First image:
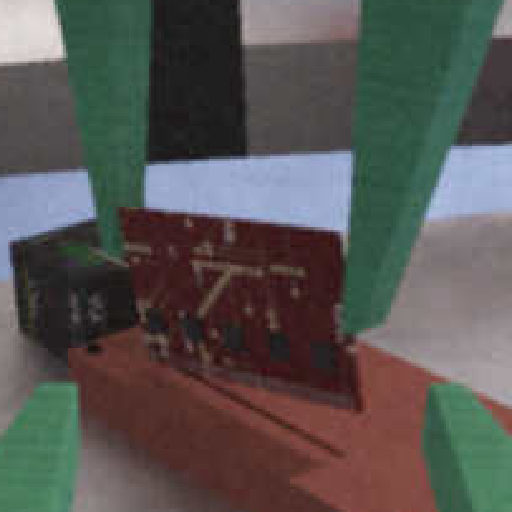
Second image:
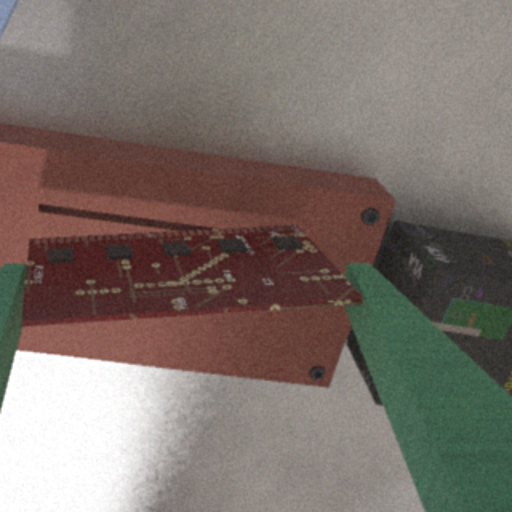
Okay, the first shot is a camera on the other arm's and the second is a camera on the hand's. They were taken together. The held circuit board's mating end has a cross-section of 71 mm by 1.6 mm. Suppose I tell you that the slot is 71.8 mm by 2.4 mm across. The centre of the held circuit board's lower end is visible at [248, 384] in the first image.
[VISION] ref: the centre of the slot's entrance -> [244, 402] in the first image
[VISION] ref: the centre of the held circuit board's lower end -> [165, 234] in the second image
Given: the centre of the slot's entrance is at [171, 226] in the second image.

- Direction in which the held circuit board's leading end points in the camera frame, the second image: [-0.13, -0.41, 0.90]
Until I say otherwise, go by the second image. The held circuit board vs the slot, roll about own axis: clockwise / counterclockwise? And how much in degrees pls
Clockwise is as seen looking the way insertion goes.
9 degrees counterclockwise
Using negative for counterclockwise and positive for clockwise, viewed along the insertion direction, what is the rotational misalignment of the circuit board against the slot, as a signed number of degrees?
-9°
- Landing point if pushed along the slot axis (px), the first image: [248, 405]
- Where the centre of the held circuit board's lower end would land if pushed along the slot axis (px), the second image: [165, 225]
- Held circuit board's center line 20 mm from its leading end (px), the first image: [235, 311]
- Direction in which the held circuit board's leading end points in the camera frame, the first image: [0.17, 0.89, 0.43]
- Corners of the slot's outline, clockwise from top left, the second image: [41, 203], [297, 239], [295, 247], [40, 212]
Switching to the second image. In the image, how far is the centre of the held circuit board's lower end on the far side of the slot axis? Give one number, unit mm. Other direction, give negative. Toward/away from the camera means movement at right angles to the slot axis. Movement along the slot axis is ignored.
-0.4
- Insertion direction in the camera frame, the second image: [-0.02, -0.47, 0.88]
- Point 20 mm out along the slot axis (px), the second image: [174, 259]
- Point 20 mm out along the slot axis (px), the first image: [241, 330]
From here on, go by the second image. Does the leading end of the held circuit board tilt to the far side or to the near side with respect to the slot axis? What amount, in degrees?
3 degrees to the far side
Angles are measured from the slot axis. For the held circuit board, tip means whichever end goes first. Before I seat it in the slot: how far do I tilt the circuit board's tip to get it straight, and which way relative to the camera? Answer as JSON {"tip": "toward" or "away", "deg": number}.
{"tip": "toward", "deg": 3}
